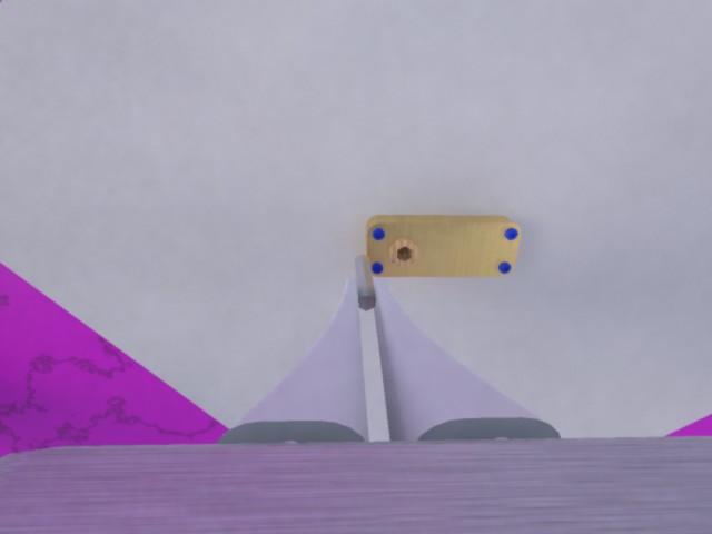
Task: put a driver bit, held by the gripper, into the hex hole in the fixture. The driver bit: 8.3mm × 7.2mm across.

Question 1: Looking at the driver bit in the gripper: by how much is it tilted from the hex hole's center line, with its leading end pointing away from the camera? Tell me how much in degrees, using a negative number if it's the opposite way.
0

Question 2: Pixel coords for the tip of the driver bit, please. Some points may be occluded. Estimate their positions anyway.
(361, 261)

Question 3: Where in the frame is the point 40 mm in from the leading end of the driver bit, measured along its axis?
(366, 301)

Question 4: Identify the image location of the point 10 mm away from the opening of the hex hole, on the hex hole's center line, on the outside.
(407, 262)

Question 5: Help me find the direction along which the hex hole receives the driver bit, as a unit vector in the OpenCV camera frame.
[-0.03, -0.41, 0.91]

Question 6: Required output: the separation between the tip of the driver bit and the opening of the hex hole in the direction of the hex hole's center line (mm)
2.0 mm

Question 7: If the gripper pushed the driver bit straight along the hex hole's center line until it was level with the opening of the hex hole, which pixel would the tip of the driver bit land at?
(361, 259)

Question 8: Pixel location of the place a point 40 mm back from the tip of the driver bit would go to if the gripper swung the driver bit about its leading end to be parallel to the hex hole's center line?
(366, 301)

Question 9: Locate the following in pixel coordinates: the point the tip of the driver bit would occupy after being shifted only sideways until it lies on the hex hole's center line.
(405, 255)

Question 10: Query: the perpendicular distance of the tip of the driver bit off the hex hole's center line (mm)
21.4 mm
